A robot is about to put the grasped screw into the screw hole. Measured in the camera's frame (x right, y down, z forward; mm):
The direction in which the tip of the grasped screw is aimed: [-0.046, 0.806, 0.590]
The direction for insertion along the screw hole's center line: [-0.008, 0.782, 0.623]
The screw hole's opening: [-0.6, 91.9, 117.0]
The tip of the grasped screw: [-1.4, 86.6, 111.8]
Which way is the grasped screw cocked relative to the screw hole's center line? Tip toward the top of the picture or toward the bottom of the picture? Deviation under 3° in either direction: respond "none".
none

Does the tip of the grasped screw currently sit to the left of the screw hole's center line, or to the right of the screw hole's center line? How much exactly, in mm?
1 mm left

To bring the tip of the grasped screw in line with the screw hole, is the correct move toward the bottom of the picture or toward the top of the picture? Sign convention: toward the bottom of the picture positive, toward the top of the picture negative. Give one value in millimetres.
-1
